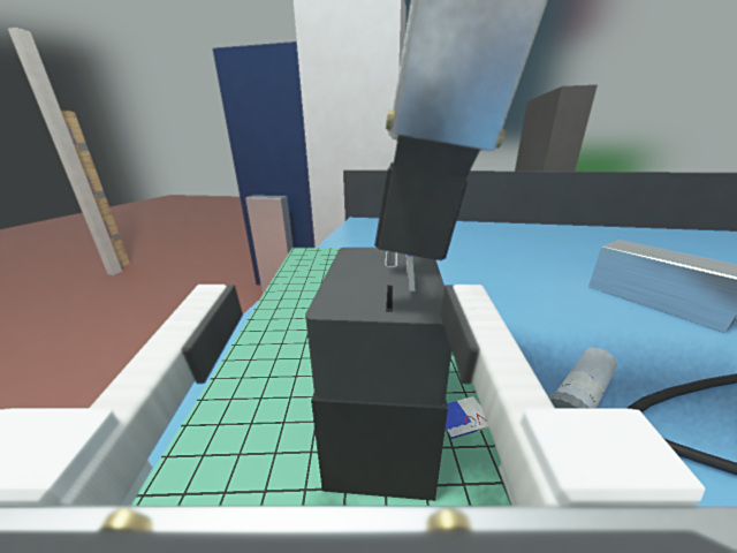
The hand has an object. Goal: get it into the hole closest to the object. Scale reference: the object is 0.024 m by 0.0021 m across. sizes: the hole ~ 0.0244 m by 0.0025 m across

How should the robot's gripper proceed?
Swing the object's rear end 6° to the right and 17° toward the viewer, pivoting on its leading end. Move the object 8.9 mm to the left. Then guide it straight in.
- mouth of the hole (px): (389, 297)
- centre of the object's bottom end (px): (411, 286)
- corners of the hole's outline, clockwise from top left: (387, 284), (392, 285), (392, 312), (386, 311)
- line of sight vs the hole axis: 62°
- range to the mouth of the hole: 13.0 cm
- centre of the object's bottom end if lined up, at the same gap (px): (390, 285)
